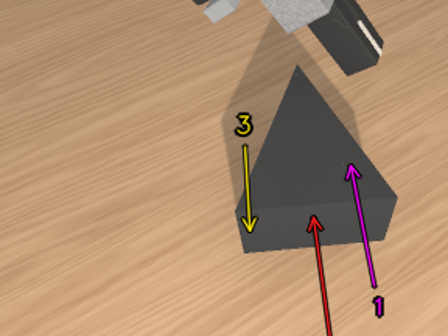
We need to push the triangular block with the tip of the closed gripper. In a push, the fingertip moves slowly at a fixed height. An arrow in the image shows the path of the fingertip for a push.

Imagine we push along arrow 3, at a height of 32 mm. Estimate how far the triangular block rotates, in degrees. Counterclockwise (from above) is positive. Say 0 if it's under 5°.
15

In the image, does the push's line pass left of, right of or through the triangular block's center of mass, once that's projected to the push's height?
Left of it

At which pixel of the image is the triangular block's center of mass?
[308, 176]

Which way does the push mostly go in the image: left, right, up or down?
down
